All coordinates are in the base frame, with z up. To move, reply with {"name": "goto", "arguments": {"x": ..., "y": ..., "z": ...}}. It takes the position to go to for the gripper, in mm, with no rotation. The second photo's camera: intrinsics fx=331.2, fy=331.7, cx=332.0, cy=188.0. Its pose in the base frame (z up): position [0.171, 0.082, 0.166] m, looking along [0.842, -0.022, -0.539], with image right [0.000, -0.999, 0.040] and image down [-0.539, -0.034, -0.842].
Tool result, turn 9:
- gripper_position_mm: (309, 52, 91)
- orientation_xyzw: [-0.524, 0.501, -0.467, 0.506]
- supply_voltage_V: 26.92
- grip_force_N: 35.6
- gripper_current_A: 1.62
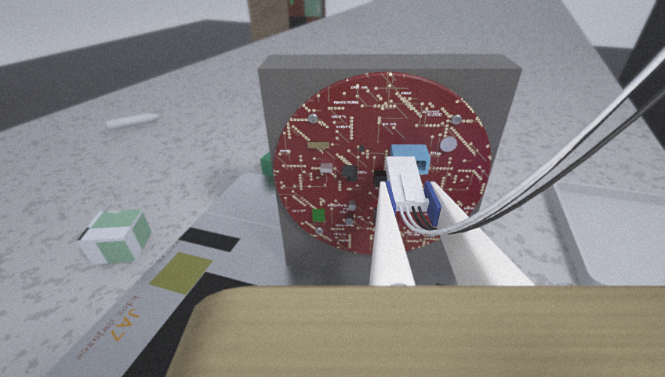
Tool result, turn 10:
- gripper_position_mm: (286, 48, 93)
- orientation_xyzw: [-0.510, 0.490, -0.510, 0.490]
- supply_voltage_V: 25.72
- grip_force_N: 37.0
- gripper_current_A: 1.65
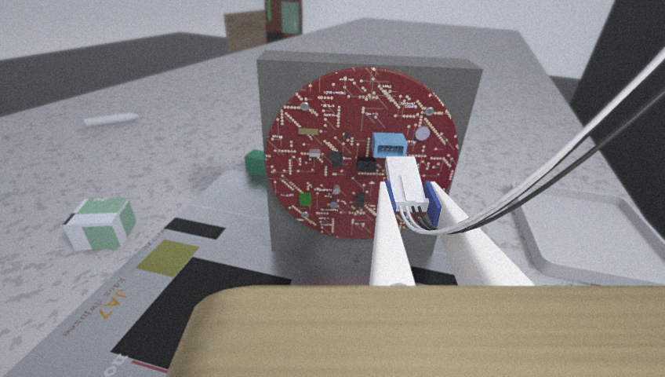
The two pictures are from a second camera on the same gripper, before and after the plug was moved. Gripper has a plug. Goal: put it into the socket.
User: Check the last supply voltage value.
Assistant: 25.72 V
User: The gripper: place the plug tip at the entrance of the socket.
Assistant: {"name": "goto", "arguments": {"x": 310, "y": 48, "z": 87}}
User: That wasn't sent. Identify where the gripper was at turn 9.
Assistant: (309, 52, 91)
